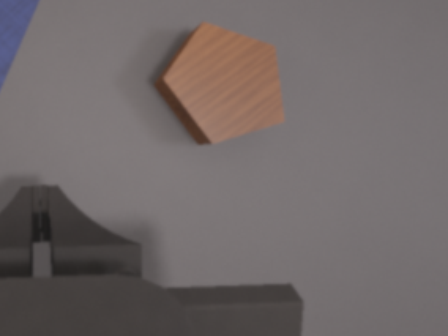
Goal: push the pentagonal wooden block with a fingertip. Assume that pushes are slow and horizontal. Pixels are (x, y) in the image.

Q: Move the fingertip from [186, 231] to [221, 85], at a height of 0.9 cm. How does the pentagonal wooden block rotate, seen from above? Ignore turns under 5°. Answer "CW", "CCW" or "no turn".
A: no turn
